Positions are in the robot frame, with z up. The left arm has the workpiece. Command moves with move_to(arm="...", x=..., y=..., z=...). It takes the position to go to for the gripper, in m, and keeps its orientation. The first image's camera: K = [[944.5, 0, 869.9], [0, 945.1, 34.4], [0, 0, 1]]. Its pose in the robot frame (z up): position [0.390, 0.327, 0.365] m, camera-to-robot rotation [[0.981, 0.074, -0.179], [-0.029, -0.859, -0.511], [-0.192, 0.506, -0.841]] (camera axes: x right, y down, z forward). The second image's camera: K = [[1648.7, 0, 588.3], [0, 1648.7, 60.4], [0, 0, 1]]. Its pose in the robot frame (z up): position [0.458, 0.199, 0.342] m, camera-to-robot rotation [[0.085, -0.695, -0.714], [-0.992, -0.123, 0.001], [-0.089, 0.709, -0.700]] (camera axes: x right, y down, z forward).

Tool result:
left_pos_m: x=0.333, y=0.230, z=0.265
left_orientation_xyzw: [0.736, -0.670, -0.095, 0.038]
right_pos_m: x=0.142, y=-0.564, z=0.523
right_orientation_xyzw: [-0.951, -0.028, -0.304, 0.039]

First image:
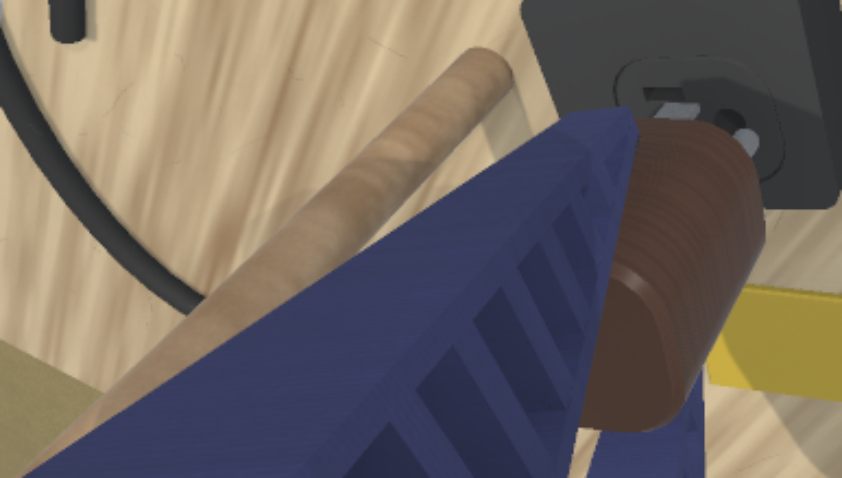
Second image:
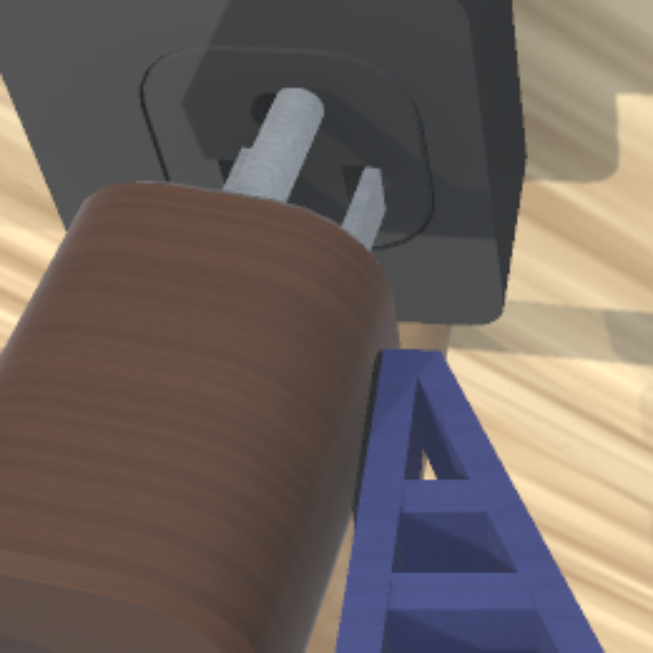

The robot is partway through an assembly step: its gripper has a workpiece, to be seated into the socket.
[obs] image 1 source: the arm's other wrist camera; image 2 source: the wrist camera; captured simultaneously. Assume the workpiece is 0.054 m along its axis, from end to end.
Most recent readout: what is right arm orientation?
[-0.951, -0.028, -0.304, 0.039]
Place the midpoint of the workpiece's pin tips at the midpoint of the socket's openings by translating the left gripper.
move_to(arm="left", x=0.330, y=0.232, z=0.264)
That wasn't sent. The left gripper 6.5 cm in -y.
move_to(arm="left", x=0.333, y=0.165, z=0.265)
